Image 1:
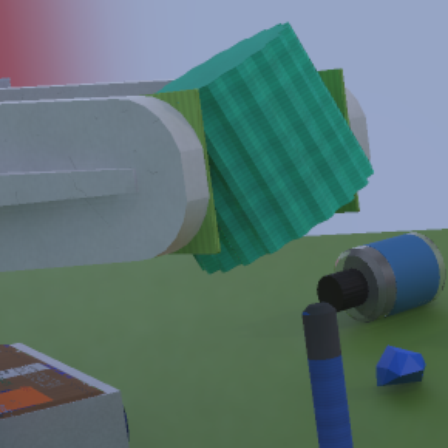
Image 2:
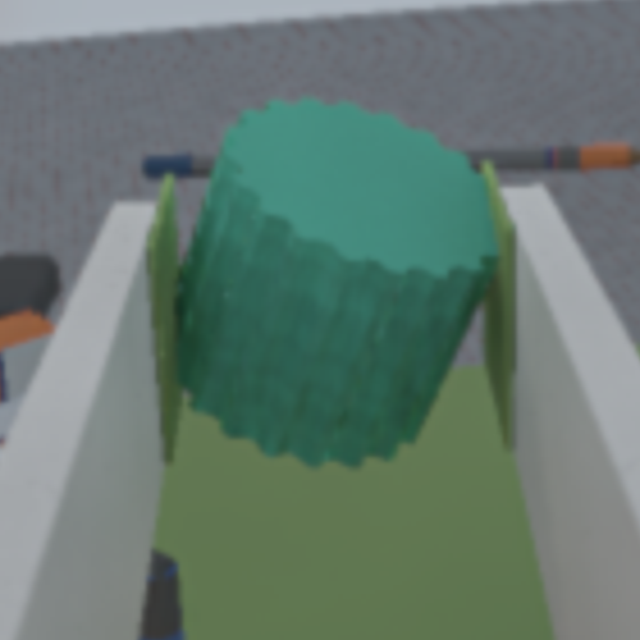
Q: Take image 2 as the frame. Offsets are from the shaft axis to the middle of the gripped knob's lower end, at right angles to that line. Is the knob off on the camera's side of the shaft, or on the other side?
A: the other side
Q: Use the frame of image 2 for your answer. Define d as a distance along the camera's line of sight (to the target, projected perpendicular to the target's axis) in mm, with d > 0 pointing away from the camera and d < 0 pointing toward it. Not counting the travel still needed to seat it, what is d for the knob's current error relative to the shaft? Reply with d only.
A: 7
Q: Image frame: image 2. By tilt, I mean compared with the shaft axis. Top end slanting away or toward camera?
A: toward
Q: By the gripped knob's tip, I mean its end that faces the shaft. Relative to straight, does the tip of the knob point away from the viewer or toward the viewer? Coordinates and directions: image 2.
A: away
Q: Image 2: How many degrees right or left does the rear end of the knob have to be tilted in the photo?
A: 19° left.
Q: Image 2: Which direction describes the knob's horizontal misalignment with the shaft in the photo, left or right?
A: Right
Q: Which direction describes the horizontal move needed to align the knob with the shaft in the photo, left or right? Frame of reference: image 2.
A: Left
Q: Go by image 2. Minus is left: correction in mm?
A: -16 mm
